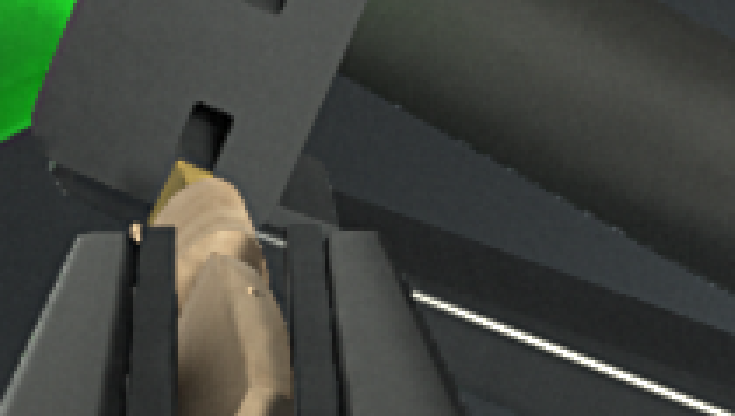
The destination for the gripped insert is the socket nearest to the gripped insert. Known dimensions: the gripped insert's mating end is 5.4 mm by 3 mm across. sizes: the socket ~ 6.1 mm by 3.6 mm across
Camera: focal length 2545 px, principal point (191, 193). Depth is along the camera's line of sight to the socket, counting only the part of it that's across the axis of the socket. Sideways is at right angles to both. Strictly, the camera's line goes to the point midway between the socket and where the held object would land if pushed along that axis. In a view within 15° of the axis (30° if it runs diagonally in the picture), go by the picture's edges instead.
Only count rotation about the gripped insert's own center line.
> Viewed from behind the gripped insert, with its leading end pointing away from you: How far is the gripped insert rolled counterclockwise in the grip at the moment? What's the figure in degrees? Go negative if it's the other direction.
-25.5
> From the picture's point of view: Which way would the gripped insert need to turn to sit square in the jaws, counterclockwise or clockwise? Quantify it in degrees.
counterclockwise, 25.5°
